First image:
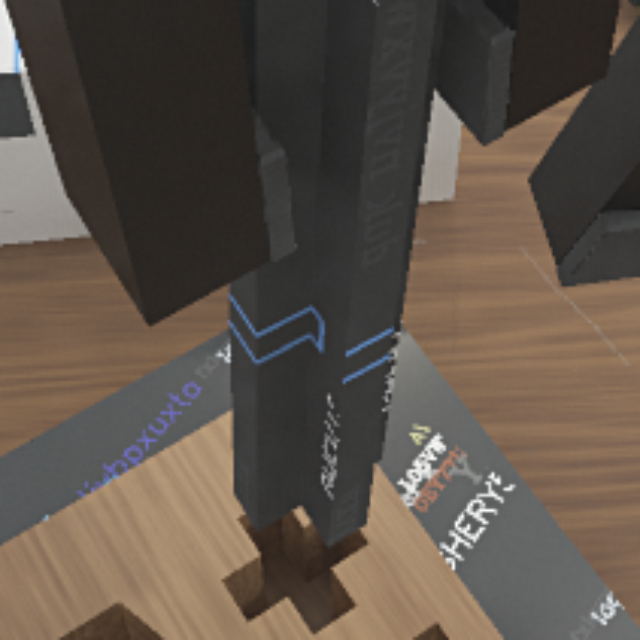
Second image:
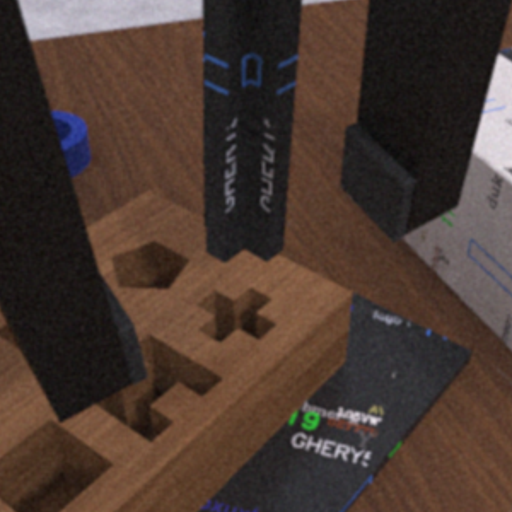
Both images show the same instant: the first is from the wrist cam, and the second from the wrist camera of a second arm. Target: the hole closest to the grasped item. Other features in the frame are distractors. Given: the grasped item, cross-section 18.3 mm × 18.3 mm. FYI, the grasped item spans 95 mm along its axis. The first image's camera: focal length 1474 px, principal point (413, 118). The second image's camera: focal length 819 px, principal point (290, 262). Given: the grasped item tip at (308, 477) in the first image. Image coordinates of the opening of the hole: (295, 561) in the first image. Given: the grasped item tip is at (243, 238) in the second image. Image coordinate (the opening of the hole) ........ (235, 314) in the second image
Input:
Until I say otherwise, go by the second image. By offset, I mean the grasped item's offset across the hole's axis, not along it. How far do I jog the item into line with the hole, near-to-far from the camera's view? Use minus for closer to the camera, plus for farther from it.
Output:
+1.6 mm
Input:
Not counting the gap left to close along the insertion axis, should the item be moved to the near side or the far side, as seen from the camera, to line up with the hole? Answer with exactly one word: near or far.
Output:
far
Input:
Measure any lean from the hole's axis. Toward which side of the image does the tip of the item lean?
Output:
Left
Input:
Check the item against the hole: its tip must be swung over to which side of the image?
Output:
Right
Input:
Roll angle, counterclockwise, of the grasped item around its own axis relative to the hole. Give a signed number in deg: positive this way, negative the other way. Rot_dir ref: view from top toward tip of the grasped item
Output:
-1
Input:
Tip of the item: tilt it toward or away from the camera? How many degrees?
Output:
Toward, 2°
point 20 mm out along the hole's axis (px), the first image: (292, 501)
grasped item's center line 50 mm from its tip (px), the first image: (322, 252)
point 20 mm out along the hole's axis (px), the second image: (234, 248)
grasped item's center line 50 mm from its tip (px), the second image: (250, 23)
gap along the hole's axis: 24.3 mm
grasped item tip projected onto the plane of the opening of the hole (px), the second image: (243, 318)
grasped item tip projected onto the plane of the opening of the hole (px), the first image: (311, 551)
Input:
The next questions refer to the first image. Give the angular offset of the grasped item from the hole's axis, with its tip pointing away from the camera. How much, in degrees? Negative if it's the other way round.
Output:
-1
